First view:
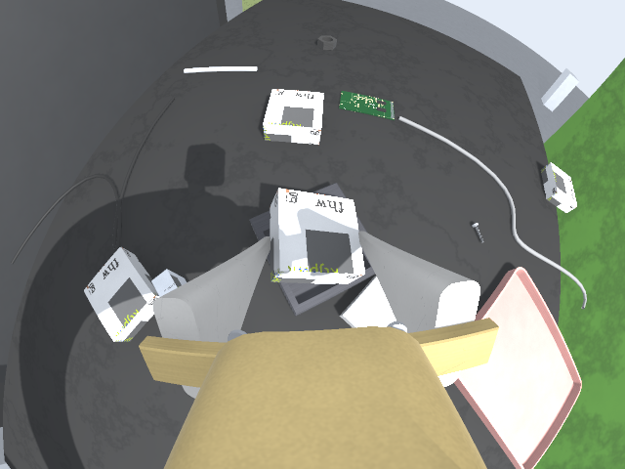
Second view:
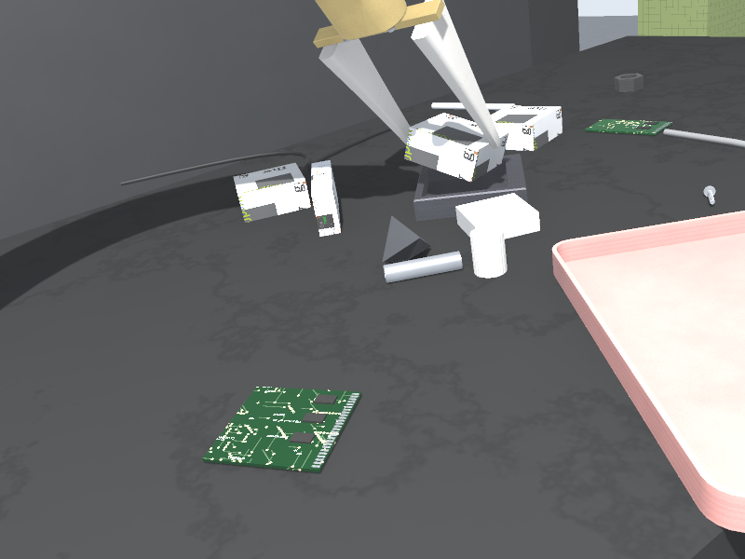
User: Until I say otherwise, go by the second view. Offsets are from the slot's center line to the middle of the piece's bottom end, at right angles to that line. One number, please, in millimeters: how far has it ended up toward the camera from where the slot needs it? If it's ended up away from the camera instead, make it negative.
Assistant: -2.4 mm
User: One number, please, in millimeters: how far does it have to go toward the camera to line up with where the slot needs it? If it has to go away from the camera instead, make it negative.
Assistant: +2.4 mm
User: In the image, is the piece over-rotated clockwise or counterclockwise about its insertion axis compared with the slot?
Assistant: clockwise
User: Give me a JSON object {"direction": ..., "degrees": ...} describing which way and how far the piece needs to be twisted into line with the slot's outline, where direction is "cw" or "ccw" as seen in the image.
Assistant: {"direction": "ccw", "degrees": 24}
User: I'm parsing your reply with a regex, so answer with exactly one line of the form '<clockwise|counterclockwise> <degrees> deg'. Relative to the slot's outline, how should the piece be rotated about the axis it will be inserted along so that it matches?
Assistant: counterclockwise 24 deg
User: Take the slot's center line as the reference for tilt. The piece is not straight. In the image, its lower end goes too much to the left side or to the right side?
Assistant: left
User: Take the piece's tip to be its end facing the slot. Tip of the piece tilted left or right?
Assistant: Left
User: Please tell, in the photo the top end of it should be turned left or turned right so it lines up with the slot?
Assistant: left
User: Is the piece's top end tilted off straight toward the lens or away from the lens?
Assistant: Toward the lens, 4 degrees.
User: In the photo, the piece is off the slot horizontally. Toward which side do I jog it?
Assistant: The right side
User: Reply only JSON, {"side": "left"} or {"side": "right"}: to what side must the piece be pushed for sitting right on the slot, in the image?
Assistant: {"side": "right"}
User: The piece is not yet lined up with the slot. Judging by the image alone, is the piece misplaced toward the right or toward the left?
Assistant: Toward the left
